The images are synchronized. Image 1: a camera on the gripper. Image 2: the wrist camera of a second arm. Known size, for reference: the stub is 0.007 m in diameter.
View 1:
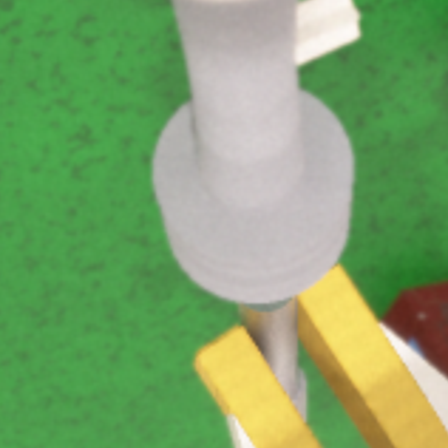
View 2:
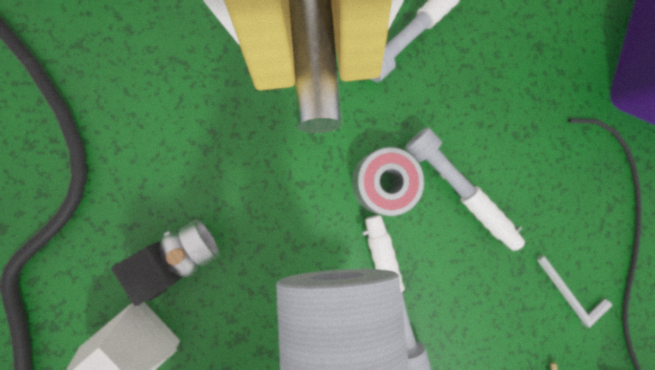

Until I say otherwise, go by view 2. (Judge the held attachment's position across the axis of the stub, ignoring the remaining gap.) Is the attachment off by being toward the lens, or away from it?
Toward the lens, 1.5 mm.
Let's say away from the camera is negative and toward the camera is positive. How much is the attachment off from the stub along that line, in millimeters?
+1.5 mm
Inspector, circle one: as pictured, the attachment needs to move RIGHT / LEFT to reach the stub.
Left
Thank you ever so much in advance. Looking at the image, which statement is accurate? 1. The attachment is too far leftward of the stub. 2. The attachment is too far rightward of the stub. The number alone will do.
2
